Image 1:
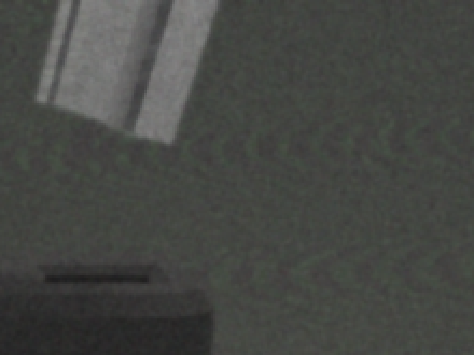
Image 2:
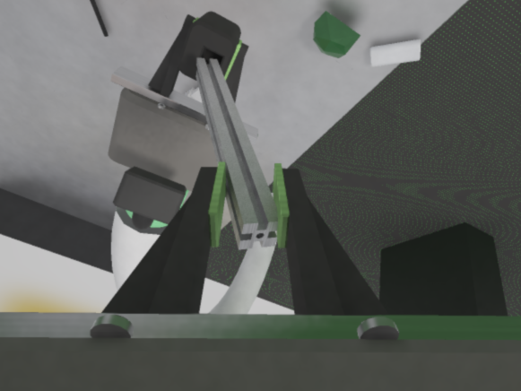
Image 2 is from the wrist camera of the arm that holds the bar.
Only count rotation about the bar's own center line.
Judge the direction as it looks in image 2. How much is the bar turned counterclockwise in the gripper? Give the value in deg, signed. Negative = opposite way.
-8
